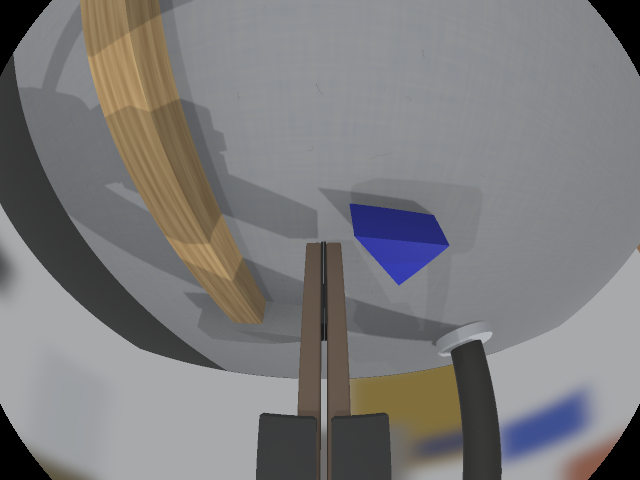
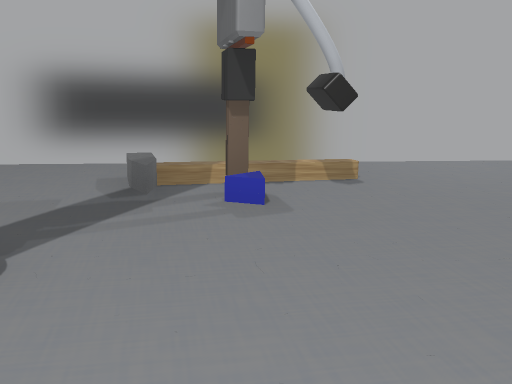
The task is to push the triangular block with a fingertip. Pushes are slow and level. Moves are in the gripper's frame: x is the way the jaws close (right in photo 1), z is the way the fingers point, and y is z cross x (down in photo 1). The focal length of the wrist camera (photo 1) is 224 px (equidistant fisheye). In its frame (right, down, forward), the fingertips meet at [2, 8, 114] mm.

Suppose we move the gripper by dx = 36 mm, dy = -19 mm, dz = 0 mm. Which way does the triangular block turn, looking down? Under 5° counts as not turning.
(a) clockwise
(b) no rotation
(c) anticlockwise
a

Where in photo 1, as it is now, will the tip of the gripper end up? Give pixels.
[400, 226]

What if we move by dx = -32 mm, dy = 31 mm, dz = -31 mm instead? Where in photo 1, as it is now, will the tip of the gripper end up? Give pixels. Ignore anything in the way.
[266, 333]

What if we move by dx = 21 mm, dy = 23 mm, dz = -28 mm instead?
[364, 323]
